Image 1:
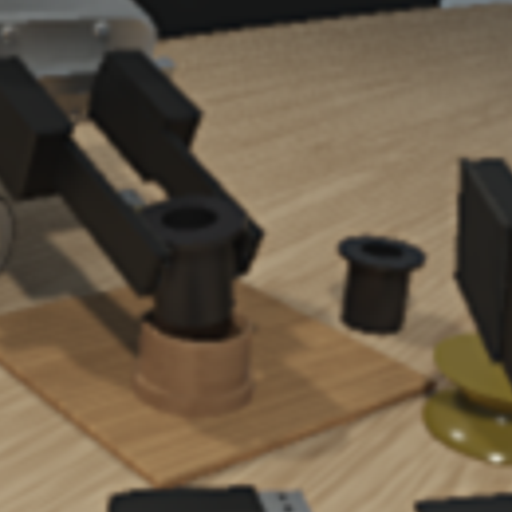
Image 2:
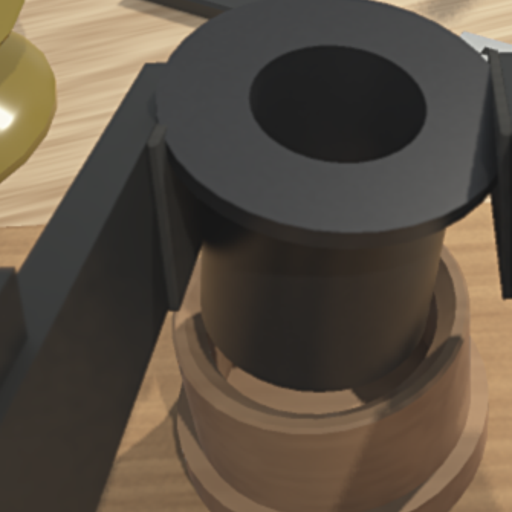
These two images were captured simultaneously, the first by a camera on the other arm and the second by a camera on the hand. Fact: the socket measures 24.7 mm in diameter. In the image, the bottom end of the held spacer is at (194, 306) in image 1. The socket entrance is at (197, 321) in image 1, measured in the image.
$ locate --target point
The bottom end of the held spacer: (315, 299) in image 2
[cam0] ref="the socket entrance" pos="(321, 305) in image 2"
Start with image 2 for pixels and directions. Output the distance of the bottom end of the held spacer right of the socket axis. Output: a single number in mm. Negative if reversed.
-0.5
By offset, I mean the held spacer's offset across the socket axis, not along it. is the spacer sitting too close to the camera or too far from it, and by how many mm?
too close to the camera, 2.2 mm
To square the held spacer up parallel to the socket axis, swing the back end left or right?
Left
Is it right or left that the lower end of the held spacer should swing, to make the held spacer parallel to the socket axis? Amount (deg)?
Right, 9°
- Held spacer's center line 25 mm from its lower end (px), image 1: (189, 225)
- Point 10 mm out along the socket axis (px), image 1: (200, 288)
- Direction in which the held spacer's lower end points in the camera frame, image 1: [0.02, 0.90, 0.44]
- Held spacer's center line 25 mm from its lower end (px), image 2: (336, 119)
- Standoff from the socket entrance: 3.8 mm
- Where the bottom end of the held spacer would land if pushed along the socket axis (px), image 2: (319, 322)
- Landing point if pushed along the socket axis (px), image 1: (193, 318)
